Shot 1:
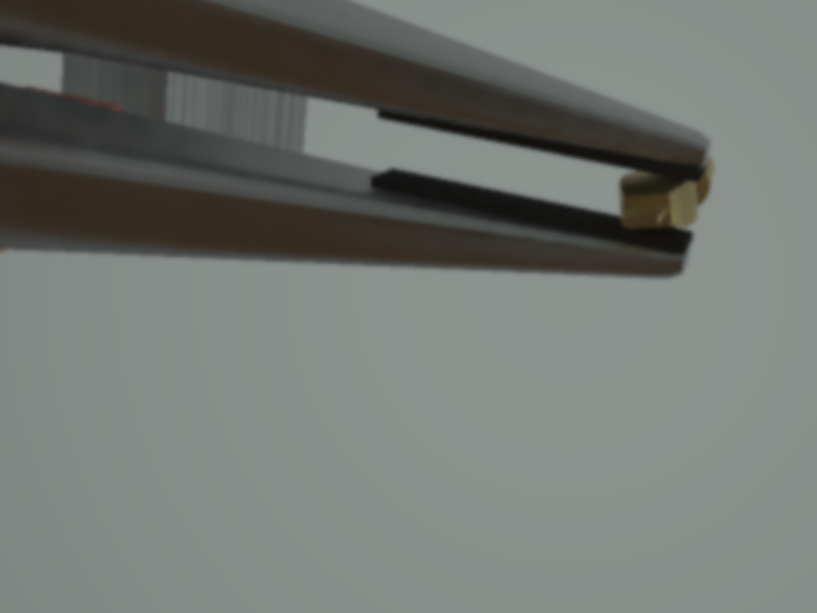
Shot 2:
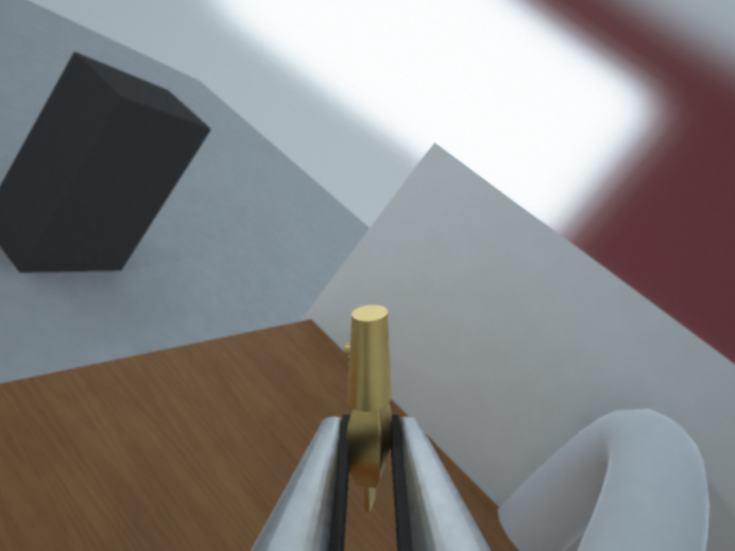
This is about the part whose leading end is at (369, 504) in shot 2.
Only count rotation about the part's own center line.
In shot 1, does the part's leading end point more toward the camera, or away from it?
toward
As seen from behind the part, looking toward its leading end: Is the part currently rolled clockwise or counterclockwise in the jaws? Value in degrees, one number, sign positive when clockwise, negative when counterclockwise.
15
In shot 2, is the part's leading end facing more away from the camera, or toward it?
away
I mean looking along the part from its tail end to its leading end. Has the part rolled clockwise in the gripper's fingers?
yes
